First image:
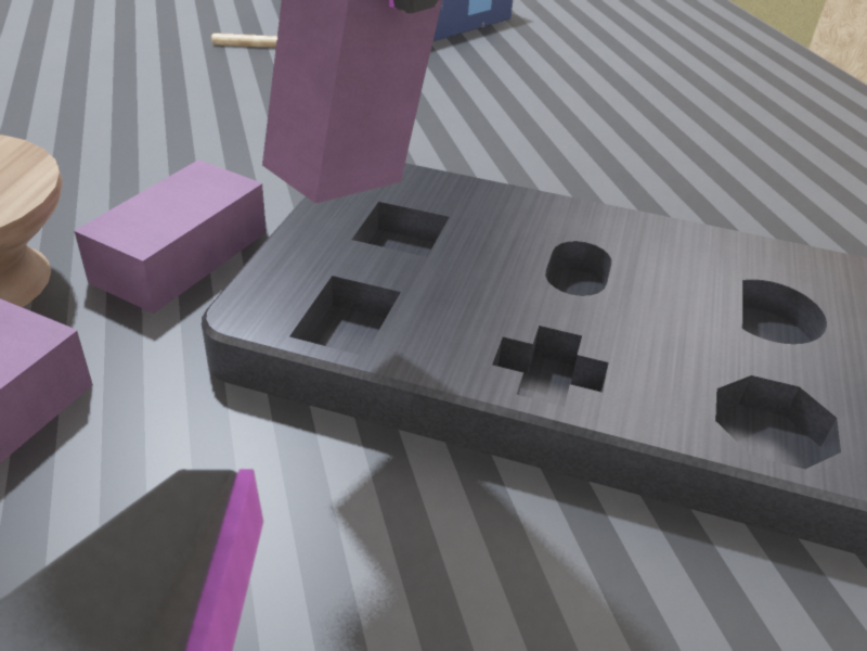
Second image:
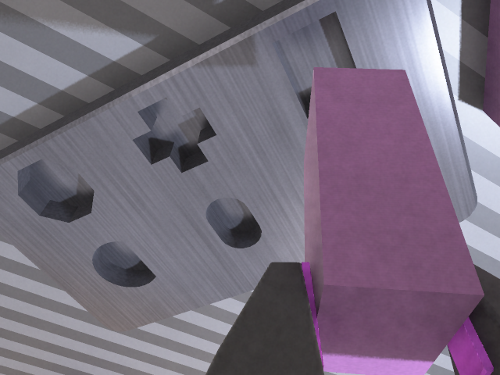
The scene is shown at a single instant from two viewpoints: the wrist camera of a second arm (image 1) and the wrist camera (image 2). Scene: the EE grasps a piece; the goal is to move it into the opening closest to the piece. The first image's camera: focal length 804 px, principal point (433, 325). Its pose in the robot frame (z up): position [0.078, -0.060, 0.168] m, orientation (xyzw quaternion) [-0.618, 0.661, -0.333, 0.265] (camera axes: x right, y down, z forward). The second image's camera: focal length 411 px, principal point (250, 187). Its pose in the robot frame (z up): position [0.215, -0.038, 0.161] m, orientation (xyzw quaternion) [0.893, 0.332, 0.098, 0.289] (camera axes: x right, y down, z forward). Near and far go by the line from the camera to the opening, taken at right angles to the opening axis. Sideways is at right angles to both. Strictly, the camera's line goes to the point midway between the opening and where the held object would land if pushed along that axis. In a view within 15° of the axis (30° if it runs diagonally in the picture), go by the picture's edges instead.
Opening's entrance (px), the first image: (347, 313)
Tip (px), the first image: (333, 174)
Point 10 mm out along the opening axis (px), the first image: (346, 286)
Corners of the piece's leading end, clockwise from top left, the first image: (261, 165), (348, 148), (400, 182), (315, 203)
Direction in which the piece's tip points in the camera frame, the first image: [-0.23, 0.80, 0.56]
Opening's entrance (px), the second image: (320, 69)
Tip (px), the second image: (349, 120)
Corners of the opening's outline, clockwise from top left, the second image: (272, 43), (335, 11), (365, 93), (307, 118)
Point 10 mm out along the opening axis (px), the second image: (324, 79)
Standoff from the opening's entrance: 0.0471 m
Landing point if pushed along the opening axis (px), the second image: (324, 60)
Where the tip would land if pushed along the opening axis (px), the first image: (336, 316)
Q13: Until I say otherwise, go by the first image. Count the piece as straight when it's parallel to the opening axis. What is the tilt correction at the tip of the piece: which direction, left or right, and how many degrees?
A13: Right, 10°
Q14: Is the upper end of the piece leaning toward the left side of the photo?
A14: No
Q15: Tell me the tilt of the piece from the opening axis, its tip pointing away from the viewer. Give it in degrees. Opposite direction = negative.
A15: -3
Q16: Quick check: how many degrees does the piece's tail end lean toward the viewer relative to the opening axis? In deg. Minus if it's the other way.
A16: -3
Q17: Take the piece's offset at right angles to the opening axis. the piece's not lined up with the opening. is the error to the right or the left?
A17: to the left
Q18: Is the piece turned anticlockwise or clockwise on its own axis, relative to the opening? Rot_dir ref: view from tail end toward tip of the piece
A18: Clockwise
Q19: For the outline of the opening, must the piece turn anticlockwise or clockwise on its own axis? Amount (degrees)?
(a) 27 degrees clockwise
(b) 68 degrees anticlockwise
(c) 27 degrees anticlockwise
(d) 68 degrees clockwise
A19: c
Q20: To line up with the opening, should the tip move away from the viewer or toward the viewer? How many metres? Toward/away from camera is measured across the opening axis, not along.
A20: Away, 0.0011 m
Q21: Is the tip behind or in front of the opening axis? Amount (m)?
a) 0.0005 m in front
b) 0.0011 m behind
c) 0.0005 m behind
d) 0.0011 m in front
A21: d
